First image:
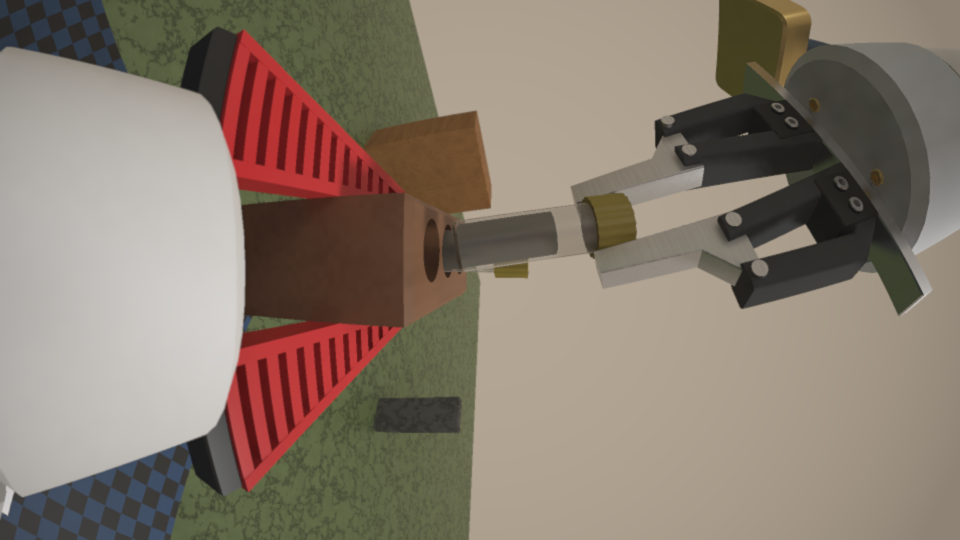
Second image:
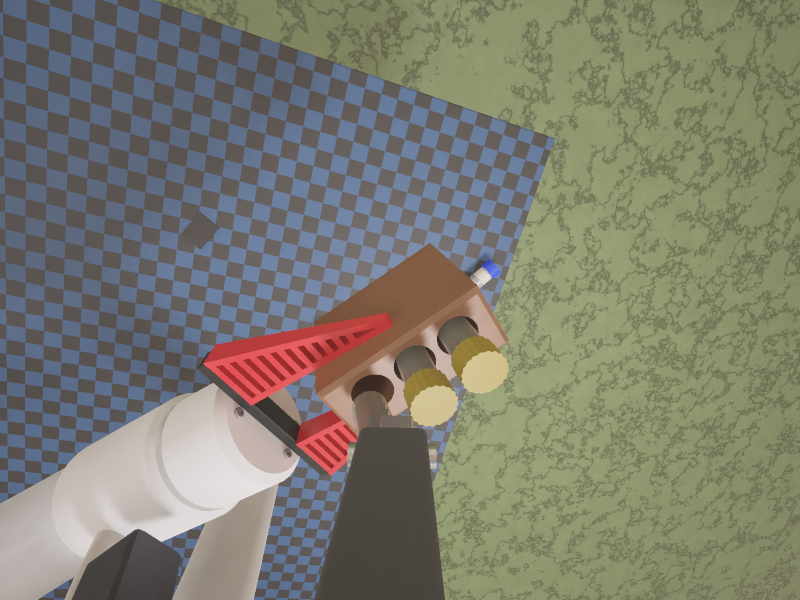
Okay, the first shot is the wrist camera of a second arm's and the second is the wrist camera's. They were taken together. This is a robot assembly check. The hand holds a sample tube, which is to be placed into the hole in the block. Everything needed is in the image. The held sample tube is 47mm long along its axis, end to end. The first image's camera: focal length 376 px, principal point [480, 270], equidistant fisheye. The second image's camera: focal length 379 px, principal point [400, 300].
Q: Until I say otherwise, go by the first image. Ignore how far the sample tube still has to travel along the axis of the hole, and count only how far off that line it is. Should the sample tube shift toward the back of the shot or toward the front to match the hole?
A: Toward the back

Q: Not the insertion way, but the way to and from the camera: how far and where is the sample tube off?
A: 2.5 mm too close to the camera

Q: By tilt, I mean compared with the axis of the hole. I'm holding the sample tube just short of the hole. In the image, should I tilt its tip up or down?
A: Up

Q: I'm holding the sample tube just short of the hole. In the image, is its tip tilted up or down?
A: Down

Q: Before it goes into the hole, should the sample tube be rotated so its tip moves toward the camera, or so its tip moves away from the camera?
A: It should be rotated so its tip moves away from the camera.

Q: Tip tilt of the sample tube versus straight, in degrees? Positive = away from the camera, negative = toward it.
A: -7°
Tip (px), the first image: [456, 246]
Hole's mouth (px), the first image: [432, 250]
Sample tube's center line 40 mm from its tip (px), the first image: [600, 226]
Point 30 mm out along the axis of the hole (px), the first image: [540, 251]
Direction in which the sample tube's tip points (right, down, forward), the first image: [-0.99, 0.15, 0.03]
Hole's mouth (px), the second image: [372, 392]
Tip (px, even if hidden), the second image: [369, 406]
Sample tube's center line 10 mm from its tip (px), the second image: [373, 419]
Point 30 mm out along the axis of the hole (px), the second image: [386, 446]
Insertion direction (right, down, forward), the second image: [-0.21, -0.39, 0.90]
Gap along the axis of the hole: 7.4 mm
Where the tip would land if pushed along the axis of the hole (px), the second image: [366, 394]
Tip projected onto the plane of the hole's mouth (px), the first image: [429, 246]

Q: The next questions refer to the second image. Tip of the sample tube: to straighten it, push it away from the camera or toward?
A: Toward

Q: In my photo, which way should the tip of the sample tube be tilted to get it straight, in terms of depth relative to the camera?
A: Toward the camera
